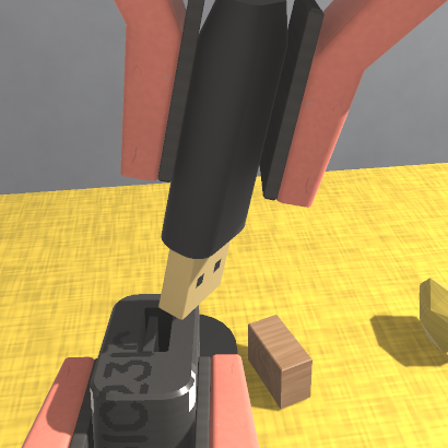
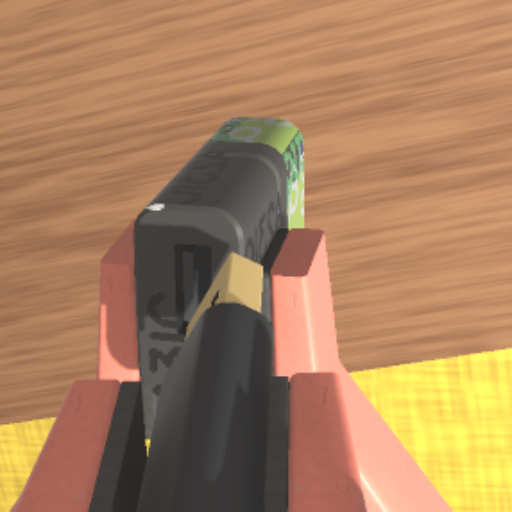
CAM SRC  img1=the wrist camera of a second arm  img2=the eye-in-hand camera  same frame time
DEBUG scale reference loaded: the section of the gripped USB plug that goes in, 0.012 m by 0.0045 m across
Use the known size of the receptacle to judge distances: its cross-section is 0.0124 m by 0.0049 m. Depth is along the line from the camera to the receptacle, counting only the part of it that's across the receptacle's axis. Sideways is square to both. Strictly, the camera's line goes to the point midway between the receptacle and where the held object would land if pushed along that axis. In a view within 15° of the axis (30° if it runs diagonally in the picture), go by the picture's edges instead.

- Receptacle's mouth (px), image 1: [156, 328]
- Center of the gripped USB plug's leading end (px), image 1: [190, 296]
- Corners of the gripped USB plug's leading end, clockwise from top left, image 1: [157, 308], [198, 273], [220, 284], [181, 321]
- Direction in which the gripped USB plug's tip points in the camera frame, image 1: [-0.20, 0.91, 0.37]
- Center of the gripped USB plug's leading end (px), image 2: [225, 296]
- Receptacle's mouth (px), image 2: [193, 290]
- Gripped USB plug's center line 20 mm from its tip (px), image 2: [211, 408]
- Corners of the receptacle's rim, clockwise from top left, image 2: [173, 243], [210, 245], [213, 336], [176, 333]
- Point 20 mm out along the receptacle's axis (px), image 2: [138, 373]
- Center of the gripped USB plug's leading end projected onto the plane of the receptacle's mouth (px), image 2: [235, 279]
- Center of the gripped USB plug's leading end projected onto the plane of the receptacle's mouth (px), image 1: [191, 321]
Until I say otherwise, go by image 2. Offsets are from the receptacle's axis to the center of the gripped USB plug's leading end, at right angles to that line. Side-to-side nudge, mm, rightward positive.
-3.7 mm
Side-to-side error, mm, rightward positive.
3.7 mm
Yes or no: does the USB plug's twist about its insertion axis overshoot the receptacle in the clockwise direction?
Yes
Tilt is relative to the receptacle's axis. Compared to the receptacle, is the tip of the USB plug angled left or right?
Left.
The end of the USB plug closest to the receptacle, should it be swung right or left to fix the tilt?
It should be swung right.
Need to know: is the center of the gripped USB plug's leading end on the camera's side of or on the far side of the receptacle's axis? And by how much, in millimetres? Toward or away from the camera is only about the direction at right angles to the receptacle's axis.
4.4 mm to the camera's side
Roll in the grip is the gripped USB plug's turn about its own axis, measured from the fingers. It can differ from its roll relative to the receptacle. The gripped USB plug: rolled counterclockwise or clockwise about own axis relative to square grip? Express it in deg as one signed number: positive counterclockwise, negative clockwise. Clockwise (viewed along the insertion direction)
-30
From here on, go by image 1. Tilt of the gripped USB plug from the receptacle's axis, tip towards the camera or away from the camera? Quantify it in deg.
9° away
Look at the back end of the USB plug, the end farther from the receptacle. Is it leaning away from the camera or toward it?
Toward it
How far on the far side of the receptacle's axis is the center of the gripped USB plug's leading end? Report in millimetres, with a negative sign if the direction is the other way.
+1.4
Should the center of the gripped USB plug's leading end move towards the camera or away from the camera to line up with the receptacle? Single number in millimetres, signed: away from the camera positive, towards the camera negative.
-1.4
